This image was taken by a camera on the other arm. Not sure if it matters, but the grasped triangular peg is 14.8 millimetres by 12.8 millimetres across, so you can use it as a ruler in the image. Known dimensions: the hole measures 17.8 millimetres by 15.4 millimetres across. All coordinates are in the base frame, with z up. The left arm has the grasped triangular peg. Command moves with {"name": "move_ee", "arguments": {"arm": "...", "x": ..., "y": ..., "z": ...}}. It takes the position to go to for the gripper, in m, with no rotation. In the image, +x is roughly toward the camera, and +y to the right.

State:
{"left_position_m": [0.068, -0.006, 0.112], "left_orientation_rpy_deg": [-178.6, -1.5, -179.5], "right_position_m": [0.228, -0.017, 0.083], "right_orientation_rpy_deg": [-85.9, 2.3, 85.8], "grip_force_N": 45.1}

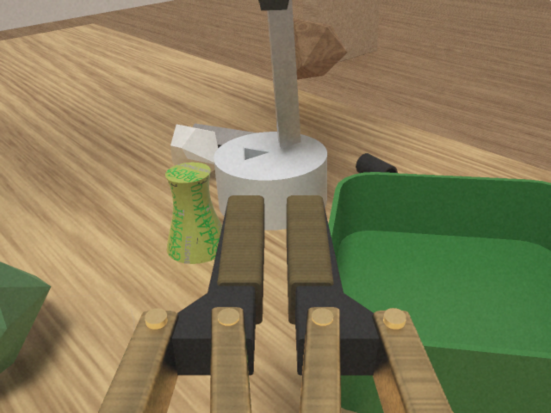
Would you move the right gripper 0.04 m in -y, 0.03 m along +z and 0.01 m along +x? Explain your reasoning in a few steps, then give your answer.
Now at [0.228, -0.017, 0.083]
Move by [0.010, -0.040, 0.030]
x: 0.228 + 0.010 = 0.238
y: -0.017 - 0.040 = -0.057
z: 0.083 + 0.030 = 0.113
So: {"name": "move_ee", "arguments": {"arm": "right", "x": 0.238, "y": -0.057, "z": 0.113}}
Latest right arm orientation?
[-85.9, 2.3, 85.8]
